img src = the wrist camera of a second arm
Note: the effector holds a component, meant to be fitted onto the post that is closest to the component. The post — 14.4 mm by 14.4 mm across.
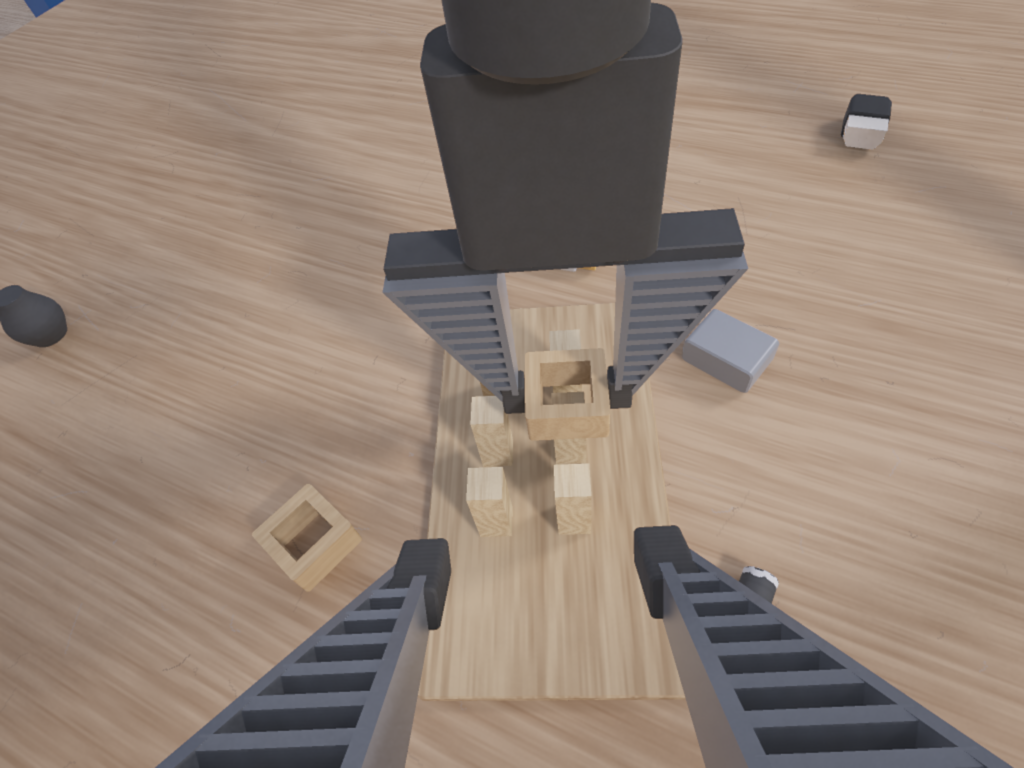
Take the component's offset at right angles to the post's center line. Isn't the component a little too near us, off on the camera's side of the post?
Yes

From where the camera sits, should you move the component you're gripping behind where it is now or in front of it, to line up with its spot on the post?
Behind

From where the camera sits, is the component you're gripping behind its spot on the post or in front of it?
In front
